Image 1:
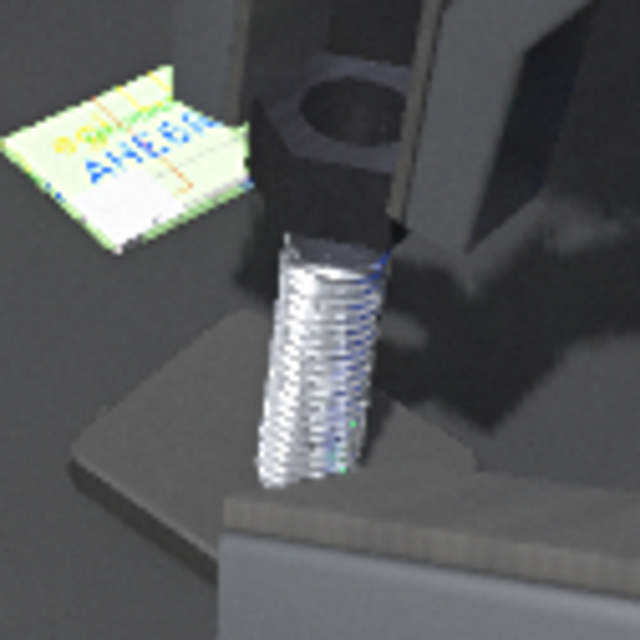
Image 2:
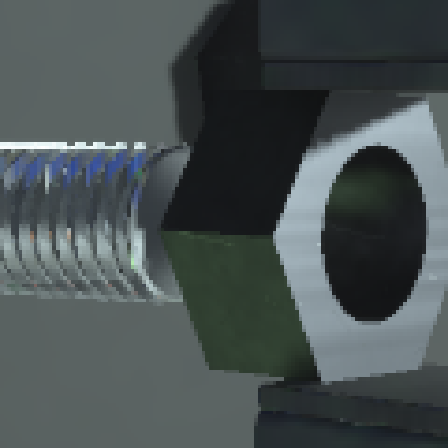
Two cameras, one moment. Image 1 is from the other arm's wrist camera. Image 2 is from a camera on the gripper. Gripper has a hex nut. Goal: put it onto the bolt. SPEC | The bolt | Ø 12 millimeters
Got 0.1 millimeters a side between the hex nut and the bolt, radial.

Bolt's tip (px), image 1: [339, 238]
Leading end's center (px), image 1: [345, 188]
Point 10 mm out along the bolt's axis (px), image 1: [348, 168]
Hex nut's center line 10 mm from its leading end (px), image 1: [358, 112]
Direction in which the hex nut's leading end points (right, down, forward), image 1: [-0.12, 0.83, 0.55]
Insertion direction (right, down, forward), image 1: [-0.10, 0.80, 0.60]
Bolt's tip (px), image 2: [183, 224]
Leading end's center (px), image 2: [260, 226]
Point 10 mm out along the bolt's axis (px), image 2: [294, 227]
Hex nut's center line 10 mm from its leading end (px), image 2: [373, 233]
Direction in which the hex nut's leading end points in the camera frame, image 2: [-0.80, 0.01, 0.60]
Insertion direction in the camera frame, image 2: [-0.83, 0.02, 0.55]
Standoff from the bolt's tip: 7.1 mm
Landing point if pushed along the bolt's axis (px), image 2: [183, 224]
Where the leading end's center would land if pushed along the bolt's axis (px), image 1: [339, 238]
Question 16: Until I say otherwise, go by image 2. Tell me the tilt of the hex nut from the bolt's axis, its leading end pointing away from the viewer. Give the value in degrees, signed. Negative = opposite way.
4
